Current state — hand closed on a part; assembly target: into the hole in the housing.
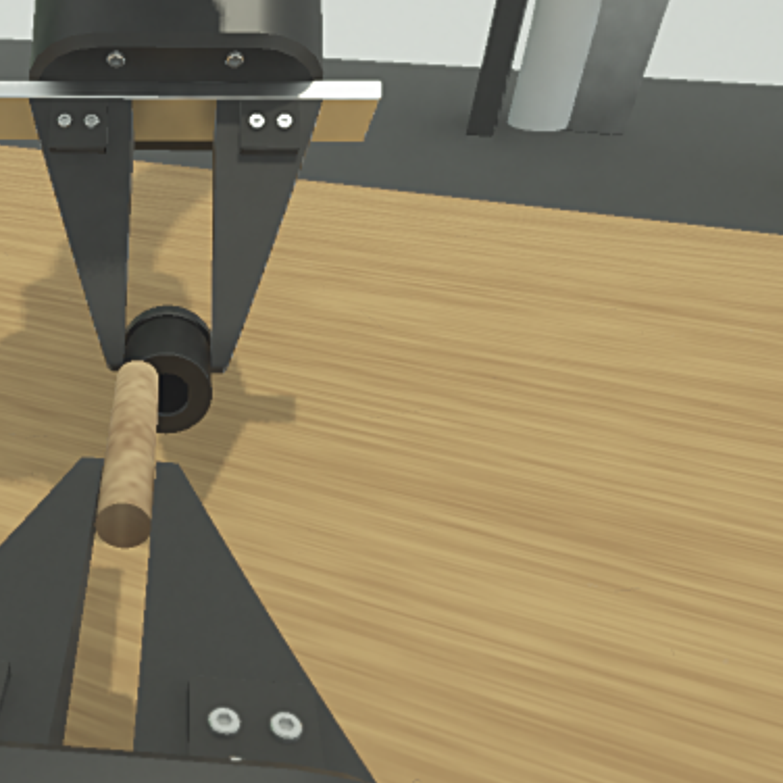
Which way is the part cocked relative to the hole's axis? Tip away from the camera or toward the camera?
away

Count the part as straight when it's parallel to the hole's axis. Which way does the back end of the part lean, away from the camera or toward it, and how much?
Toward the camera, 2 degrees.

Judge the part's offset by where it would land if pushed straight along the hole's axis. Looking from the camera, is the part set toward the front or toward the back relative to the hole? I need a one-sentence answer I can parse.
It is set toward the front.

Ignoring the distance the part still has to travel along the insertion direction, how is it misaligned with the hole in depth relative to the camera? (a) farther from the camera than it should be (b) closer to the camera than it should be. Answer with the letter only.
b
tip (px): (137, 380)
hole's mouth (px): (166, 395)
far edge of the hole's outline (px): (164, 414)
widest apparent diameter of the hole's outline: 45 px
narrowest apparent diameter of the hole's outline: 39 px
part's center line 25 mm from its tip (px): (132, 428)
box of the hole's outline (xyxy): [143, 375, 188, 414]
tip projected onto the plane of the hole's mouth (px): (139, 362)
